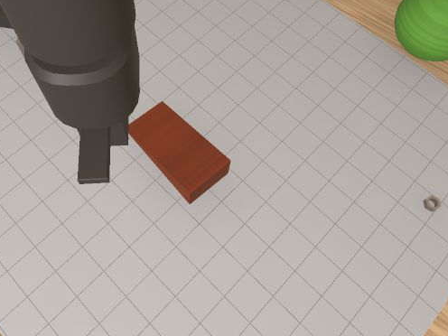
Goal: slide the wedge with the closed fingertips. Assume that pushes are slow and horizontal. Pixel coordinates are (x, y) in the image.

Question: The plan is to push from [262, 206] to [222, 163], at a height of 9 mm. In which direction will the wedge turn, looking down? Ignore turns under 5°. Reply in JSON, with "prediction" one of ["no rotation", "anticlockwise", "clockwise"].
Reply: {"prediction": "anticlockwise"}
